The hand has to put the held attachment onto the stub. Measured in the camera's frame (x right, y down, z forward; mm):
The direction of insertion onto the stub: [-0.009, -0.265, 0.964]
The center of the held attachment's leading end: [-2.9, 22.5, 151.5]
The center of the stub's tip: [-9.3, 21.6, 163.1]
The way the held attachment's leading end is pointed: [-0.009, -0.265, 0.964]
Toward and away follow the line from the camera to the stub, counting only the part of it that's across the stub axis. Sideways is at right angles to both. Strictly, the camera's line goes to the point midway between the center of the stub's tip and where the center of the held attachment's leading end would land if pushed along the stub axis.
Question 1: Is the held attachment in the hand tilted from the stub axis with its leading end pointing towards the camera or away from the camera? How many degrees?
0 degrees
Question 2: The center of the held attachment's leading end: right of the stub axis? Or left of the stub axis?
Right
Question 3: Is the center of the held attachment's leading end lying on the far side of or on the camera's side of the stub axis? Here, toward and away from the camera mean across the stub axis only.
Camera's side
